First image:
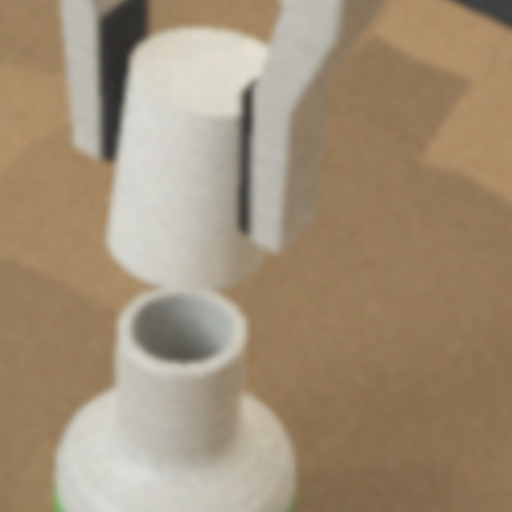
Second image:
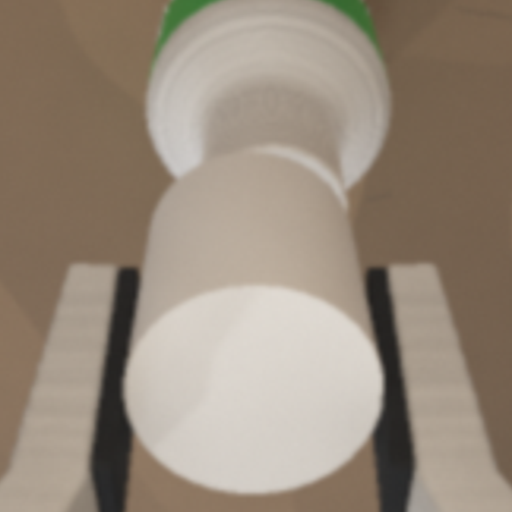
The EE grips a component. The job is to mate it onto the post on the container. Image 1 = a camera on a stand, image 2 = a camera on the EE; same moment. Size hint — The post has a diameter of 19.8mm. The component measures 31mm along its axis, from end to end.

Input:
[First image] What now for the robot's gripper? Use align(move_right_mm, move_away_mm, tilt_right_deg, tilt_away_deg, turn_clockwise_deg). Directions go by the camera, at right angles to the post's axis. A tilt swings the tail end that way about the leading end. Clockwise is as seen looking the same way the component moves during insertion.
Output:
align(0.1, -4.8, -5, -6, 0)
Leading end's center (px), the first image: (185, 245)
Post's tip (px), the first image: (182, 328)
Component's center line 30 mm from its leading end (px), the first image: (211, 79)
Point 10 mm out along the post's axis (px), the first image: (184, 278)
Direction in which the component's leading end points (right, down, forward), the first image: [-0.15, 0.89, 0.43]
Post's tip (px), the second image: (272, 212)
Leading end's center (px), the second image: (250, 243)
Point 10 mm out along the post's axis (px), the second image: (274, 257)
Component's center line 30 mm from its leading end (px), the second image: (253, 389)
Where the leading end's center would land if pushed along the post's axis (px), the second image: (250, 188)
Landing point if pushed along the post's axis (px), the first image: (183, 307)
